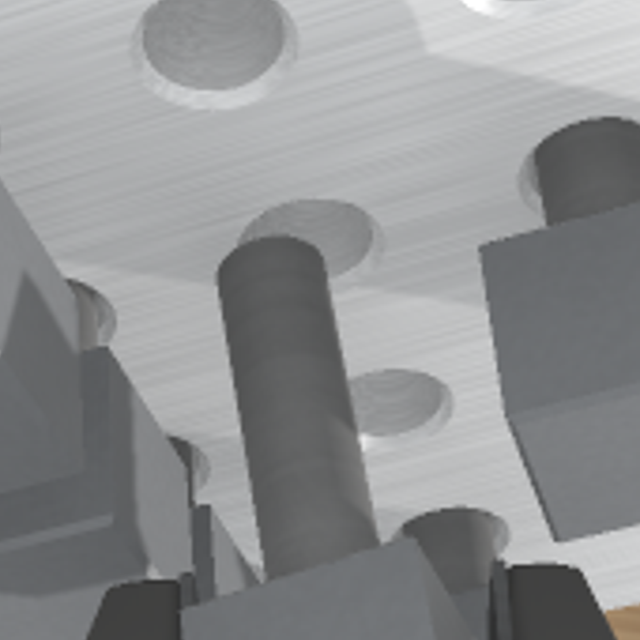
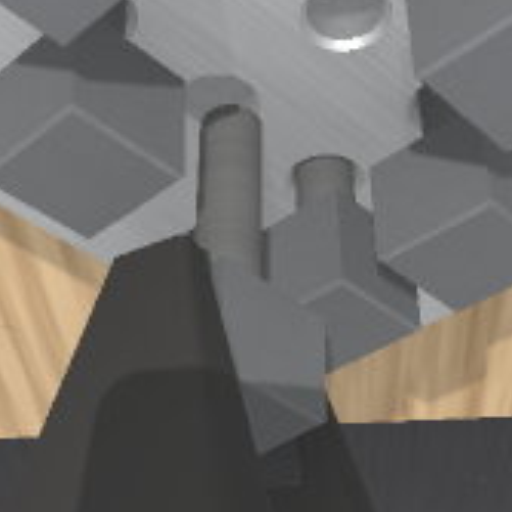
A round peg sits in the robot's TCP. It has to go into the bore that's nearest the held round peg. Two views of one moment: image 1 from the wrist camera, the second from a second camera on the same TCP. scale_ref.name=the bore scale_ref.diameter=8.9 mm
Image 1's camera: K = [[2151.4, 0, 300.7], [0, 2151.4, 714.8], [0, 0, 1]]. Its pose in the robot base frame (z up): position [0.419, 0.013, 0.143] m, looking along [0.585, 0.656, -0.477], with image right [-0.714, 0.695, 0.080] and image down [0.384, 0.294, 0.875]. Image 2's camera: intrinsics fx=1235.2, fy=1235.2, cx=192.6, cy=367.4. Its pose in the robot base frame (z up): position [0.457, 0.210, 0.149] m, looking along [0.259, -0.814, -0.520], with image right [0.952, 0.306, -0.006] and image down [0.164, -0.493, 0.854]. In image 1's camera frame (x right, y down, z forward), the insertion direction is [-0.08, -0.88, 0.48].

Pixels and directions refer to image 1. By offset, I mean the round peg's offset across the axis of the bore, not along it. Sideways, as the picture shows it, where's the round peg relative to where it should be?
Too far left

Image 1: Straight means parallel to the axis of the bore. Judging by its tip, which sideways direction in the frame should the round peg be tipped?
Right

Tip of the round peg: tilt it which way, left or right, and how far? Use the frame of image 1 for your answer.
4° to the right
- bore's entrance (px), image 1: x=310, y=250
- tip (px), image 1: x=270, y=273
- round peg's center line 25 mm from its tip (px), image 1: x=324, y=572
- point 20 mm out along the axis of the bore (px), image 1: x=335, y=485
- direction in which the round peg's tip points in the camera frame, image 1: [-0.15, -0.87, 0.48]
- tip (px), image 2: x=231, y=127
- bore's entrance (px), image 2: x=217, y=105
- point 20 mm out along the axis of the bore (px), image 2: x=218, y=235
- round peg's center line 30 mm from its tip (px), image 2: x=225, y=321
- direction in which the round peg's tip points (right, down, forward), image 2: [0.04, -0.82, 0.57]
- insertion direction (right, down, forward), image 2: [0.01, -0.85, 0.52]
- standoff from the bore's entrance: 1.4 mm
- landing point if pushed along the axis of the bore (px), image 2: x=231, y=118
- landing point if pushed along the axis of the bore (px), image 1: x=269, y=257
